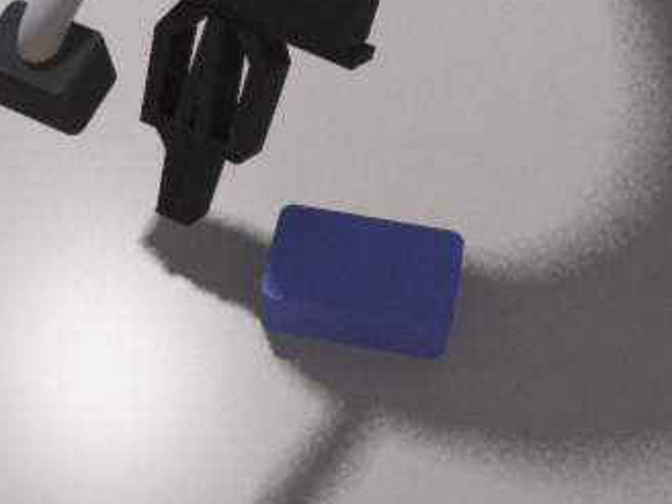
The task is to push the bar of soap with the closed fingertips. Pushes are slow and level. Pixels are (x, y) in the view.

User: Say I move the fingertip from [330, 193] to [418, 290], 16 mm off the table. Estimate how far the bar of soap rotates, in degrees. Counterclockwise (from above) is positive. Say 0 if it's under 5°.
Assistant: -24
